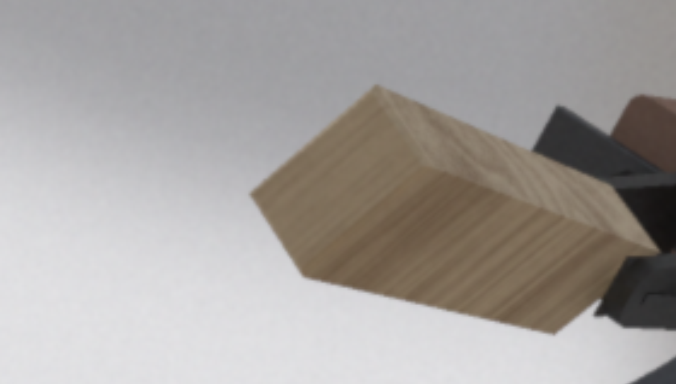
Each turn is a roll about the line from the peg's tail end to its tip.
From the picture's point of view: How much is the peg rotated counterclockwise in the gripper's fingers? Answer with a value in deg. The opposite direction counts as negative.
-19

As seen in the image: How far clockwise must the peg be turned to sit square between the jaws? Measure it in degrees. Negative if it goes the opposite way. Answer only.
-19

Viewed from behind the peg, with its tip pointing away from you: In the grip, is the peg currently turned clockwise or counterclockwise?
Counterclockwise

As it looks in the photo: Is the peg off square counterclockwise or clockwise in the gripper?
Clockwise
